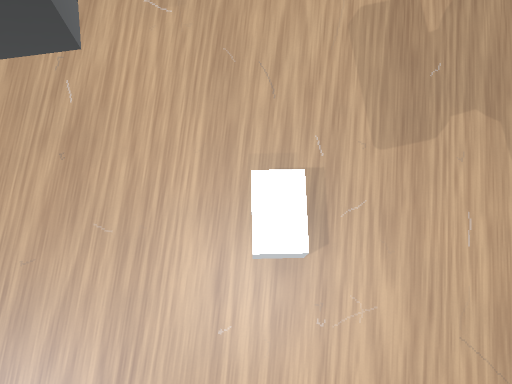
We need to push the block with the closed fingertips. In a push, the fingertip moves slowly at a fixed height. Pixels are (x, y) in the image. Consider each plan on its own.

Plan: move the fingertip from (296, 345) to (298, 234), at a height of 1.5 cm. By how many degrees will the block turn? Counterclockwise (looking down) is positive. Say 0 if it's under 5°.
12

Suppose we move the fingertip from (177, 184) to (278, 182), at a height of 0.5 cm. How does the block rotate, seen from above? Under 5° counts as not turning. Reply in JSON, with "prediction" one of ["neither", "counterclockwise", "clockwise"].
{"prediction": "clockwise"}

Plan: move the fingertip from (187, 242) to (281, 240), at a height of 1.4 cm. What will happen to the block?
It slides, and turns counterclockwise by about 40° (seen from above).
